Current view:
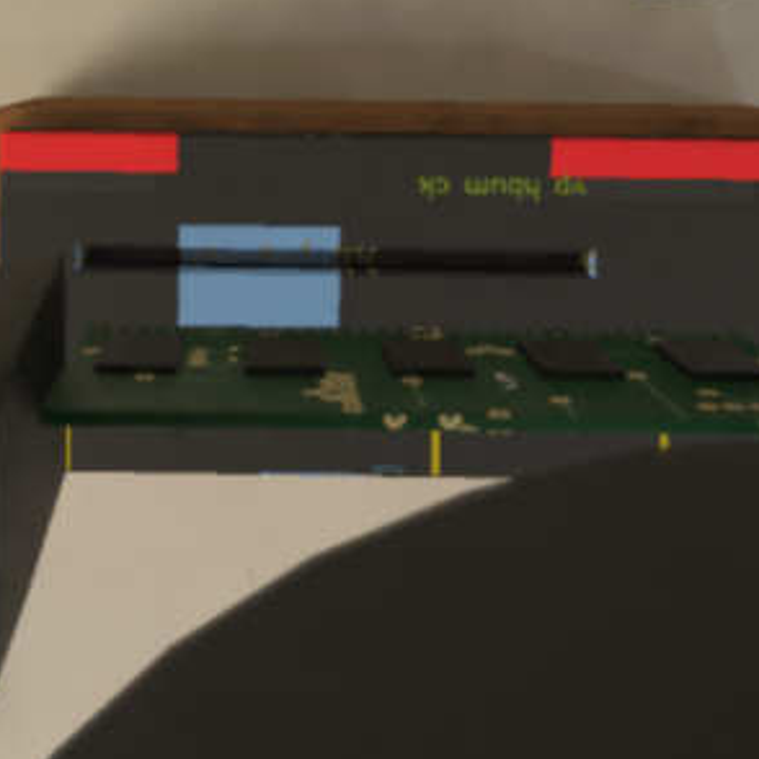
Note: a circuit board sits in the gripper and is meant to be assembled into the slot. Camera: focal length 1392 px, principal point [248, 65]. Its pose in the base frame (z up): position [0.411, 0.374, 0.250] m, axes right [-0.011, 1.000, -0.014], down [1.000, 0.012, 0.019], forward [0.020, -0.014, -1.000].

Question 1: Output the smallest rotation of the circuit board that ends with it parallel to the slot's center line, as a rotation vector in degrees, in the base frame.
[1, 0, 0]
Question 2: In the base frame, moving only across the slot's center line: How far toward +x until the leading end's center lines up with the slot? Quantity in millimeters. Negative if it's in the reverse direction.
-1.0
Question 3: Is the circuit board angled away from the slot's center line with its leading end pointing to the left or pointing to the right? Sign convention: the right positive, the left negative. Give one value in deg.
-0.5
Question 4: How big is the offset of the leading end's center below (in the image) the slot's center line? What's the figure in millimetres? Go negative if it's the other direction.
+1.1
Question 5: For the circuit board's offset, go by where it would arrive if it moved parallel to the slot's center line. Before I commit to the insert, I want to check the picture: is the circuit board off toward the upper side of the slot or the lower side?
It's off toward the lower side in the picture.
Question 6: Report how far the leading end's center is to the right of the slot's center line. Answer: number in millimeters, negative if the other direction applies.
+6.3
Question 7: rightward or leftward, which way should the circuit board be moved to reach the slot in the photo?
leftward
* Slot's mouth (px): [334, 260]
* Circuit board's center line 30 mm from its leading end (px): [449, 406]
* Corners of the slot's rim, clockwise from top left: [83, 247], [587, 254], [587, 273], [83, 266]
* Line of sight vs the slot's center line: 9.5°
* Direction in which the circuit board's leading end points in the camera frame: [0.00, -0.02, 1.00]
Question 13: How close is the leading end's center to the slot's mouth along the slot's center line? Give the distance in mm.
Can't tell exactly from nearly end-on: roughly 40 to 61 mm. A look from the side would help.
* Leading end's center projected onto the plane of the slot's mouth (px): [379, 268]
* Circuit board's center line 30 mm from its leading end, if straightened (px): [446, 406]
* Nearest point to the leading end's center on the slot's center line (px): [354, 324]
